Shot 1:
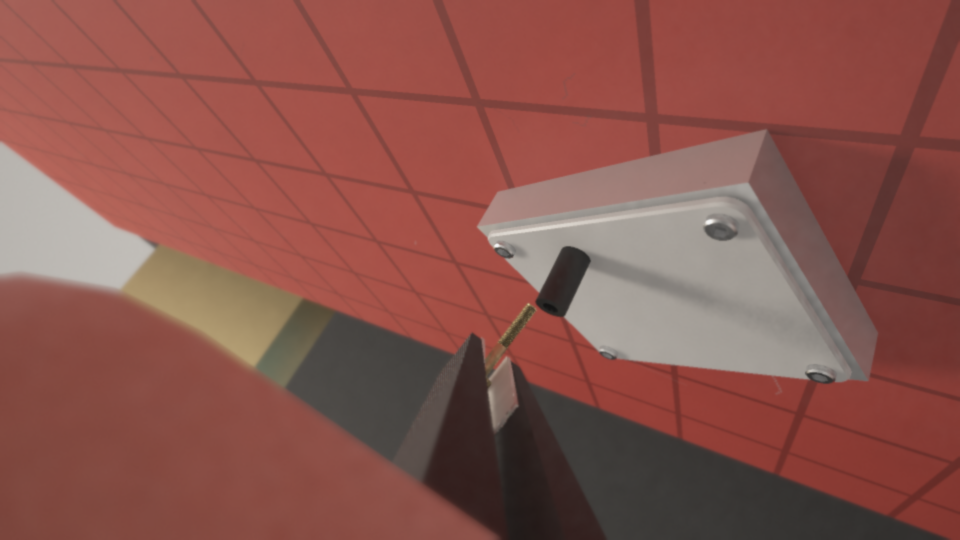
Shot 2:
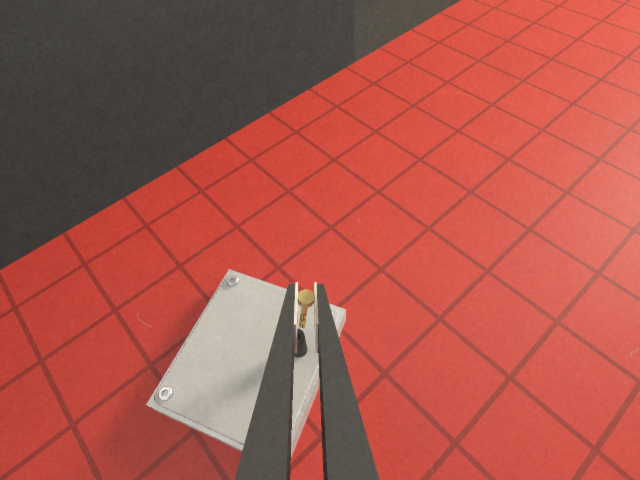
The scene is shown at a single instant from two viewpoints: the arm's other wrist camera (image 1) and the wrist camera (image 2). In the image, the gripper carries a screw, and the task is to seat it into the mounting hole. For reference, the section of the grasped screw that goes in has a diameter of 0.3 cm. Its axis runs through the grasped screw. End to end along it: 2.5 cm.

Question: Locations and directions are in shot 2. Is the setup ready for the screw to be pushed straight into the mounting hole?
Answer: No. Tilt the screw's tail end 10° left and 3° toward the camera, pivoting on its leading end. Move the screw 0.40 cm left and 0.42 cm toward the camera. Then push it straight in.
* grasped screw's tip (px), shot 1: (531, 307)
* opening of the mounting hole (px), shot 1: (550, 307)
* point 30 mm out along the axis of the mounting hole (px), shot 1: (496, 419)
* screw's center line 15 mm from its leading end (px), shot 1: (496, 353)
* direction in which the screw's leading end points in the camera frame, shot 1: [0.60, -0.73, 0.33]
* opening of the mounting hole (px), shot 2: (295, 336)
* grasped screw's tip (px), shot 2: (302, 325)
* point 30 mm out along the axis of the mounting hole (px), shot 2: (287, 307)
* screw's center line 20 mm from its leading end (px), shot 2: (305, 302)
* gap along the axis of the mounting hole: 0.04 cm
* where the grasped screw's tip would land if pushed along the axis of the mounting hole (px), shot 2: (302, 326)
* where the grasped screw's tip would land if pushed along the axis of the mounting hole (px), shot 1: (532, 306)
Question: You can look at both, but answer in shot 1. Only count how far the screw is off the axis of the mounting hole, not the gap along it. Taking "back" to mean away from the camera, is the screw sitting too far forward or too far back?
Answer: too far back
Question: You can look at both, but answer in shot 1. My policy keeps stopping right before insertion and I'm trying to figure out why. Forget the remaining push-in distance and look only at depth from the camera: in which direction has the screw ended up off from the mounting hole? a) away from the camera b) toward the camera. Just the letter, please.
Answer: a
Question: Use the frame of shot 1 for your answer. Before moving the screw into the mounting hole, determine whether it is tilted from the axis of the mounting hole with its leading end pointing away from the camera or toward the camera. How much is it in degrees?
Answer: toward, 3°
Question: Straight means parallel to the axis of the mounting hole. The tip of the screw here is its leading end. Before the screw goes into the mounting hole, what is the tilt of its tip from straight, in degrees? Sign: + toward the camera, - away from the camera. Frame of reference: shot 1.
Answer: +3°
